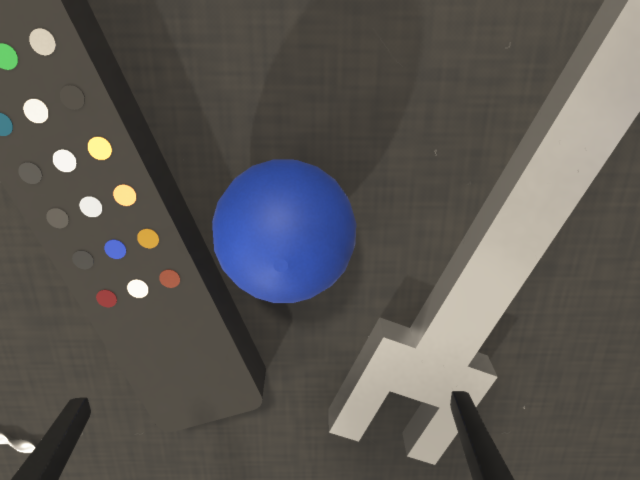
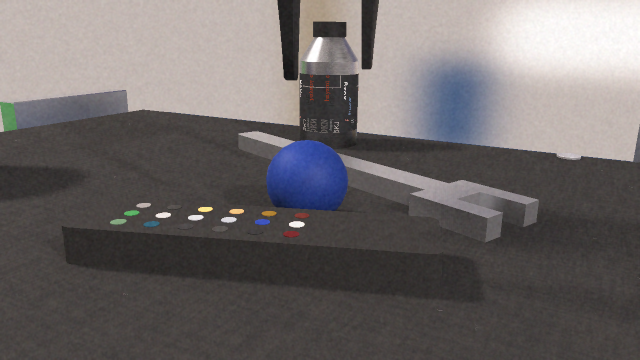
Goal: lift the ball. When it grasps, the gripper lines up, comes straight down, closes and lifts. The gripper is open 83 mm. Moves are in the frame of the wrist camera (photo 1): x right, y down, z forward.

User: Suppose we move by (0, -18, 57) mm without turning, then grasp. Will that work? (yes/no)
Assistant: no

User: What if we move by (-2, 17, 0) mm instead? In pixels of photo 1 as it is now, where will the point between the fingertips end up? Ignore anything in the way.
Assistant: (259, 476)

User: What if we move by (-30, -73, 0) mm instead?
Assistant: (137, 83)

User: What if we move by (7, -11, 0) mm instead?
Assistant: (299, 351)
